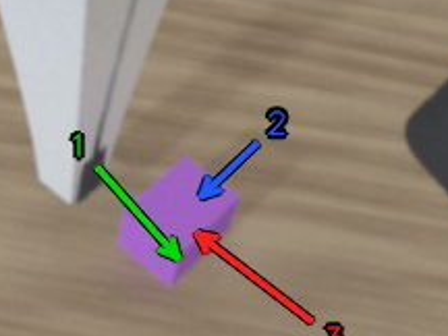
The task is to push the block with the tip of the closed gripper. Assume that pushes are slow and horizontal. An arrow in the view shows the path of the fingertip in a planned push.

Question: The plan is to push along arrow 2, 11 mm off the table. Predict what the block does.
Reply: It slides along with almost no turn.
